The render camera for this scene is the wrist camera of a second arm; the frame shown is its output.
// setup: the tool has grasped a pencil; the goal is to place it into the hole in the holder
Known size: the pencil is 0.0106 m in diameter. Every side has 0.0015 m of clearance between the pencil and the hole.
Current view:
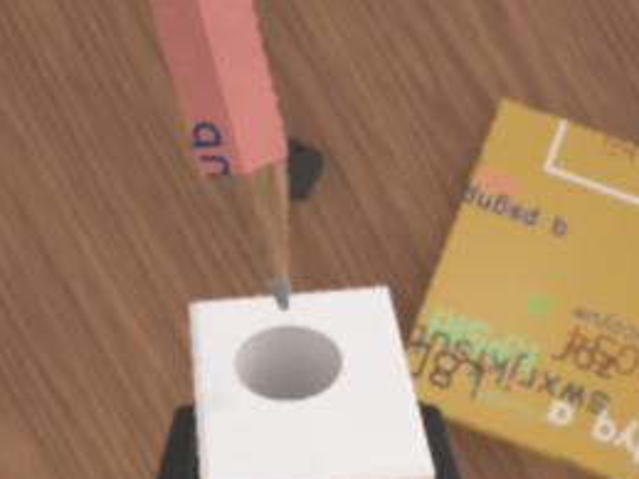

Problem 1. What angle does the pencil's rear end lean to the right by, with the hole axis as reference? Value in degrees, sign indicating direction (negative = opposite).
-12
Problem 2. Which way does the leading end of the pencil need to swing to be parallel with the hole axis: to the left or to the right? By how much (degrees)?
left, 12°
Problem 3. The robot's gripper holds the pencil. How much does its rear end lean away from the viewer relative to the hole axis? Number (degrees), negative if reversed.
14
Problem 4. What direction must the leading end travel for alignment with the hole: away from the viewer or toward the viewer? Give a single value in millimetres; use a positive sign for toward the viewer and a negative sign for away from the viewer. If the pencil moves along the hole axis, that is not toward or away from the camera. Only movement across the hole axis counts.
-3.2
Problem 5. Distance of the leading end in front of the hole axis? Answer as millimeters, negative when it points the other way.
3.2
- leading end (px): (285, 308)
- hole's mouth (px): (288, 362)
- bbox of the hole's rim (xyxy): [233, 325, 343, 401]
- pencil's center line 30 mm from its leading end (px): (213, 45)
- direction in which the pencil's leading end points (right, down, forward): [0.21, 0.80, 0.56]
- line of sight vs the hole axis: 46°
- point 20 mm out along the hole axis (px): (283, 232)
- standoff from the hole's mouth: 11.6 mm
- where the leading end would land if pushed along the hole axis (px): (287, 379)
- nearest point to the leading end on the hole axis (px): (285, 290)
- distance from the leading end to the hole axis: 3.2 mm
